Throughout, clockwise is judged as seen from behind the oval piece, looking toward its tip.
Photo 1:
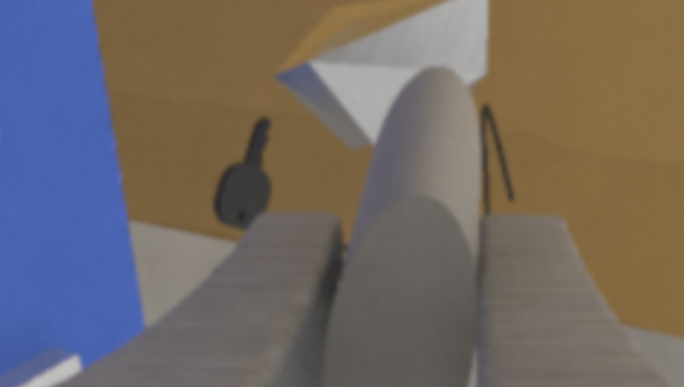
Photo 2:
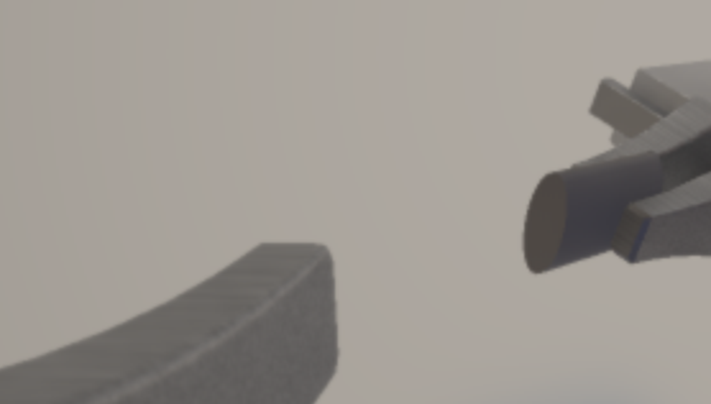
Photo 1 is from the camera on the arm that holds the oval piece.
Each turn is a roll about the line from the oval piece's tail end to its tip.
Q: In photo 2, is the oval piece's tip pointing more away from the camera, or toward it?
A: Toward

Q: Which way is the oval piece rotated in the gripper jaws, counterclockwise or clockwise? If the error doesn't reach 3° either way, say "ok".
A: Clockwise

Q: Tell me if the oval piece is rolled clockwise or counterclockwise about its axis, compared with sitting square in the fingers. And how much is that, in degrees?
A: Clockwise, 9°
